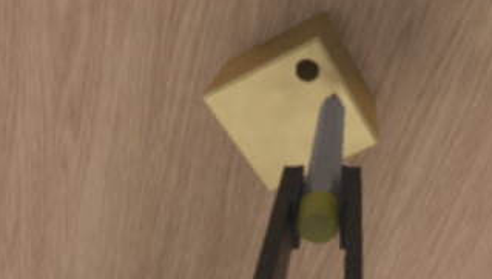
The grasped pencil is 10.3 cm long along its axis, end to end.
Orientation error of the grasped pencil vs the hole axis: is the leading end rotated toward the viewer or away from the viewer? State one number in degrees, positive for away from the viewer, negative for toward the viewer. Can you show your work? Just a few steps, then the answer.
Leading end at (334, 93)
50 mm back along its center line: (328, 139)
If it were straight, that would be at (328, 149)
The difference has a component of 8.9 px toward the viewer
At about 2.46 px/mm, that's 8.9 / 2.46 = 3.6 mm
Its back end leans asin(3.6 / 50) = 4° that way, so its leading end points away from the viewer
Answer: 4
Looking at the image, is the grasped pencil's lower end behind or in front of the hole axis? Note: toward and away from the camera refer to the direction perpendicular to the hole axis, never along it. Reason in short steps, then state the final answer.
Leading end at (334, 93), hole at (307, 70)
Gap along the axis ≈ 10.3 mm
Pushed straight in, it lands at (335, 84)
Its miss has a component of 8.4 px away from the viewer
Scale that way ≈ 1.97 px/mm
Offset = 8.4 / 1.97 = 4.3 mm
Answer: behind
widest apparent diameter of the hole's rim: 24 px
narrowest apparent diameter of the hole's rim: 22 px
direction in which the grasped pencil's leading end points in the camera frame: [-0.02, -0.33, 0.94]
